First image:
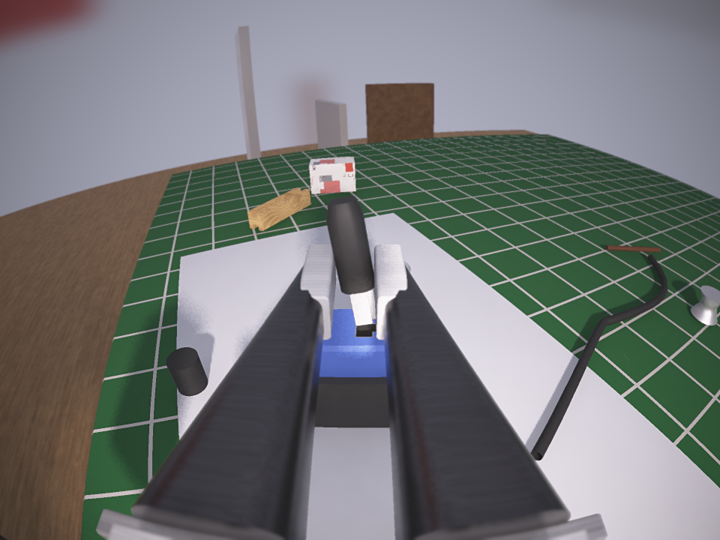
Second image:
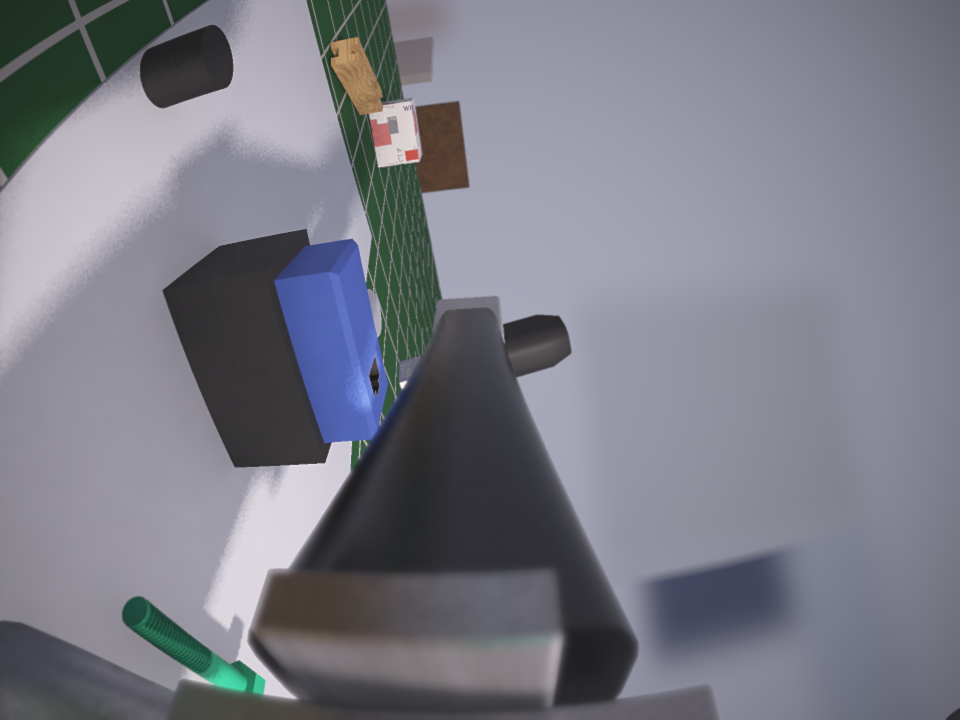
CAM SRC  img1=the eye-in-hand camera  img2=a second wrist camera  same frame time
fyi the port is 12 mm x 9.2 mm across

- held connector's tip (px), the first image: (364, 317)
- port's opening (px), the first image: (364, 328)
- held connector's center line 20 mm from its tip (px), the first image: (356, 273)
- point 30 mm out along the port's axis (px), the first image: (362, 268)
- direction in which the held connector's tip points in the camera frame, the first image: [0.17, 0.91, 0.39]
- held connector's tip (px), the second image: (402, 381)
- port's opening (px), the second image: (374, 375)
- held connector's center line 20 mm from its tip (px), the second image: (467, 362)
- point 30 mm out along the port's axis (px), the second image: (472, 365)
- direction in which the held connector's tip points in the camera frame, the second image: [-0.96, 0.28, 0.00]
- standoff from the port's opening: 9.1 mm
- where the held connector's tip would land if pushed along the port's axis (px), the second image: (372, 384)
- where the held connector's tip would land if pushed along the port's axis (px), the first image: (365, 334)

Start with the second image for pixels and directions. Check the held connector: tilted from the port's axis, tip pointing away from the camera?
no

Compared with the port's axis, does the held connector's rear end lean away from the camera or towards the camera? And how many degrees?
2 degrees away

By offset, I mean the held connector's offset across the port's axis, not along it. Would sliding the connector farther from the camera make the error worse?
No

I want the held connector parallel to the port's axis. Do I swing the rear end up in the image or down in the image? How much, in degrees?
10 degrees down

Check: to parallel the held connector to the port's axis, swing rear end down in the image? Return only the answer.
yes
